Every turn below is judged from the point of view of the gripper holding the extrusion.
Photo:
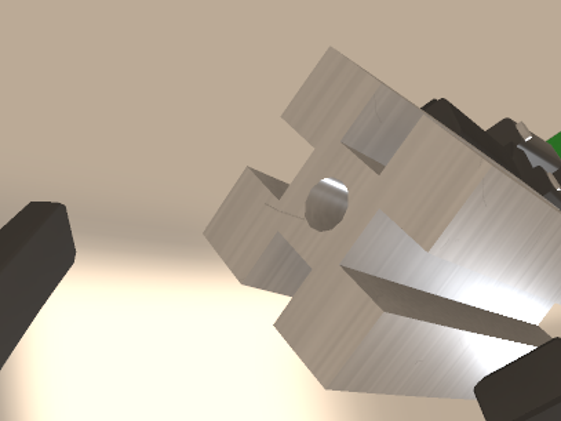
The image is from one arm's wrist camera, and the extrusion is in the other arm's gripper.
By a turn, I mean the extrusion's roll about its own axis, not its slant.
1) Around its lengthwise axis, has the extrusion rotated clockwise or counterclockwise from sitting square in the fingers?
Clockwise
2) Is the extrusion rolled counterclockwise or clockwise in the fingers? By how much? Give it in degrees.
Clockwise, 22.6°
